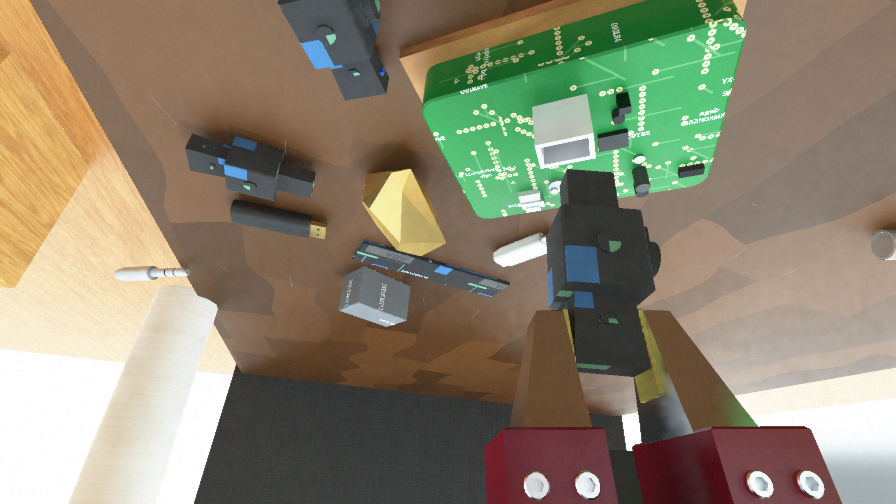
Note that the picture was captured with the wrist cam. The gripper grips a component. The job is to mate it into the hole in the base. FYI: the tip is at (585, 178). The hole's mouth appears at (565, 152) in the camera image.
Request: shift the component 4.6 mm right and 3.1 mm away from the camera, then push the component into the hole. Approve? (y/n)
No. That move goes the wrong way. Twist the component 22° counterclockwise, as seen from its tail end. Move the component 4.6 mm left and 3.1 mm away from the camera. Then slide it straight in.
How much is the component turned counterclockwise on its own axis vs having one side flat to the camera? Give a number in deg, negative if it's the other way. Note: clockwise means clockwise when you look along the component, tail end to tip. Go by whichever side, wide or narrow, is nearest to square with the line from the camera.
-21
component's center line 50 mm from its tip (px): (604, 355)
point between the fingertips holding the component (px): (595, 315)
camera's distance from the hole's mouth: 13.4 cm
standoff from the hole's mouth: 13.9 mm
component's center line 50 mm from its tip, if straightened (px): (610, 355)
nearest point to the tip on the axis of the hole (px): (569, 187)
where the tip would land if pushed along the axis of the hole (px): (580, 141)
